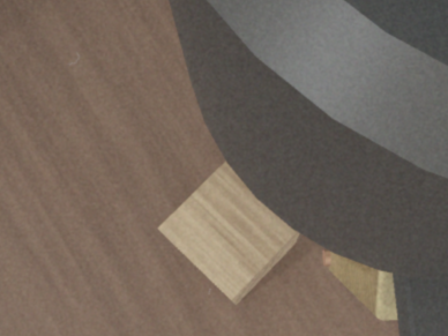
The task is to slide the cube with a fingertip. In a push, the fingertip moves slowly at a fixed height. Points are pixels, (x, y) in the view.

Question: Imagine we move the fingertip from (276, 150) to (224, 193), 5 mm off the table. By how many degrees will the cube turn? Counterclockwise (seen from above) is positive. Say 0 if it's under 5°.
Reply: 30
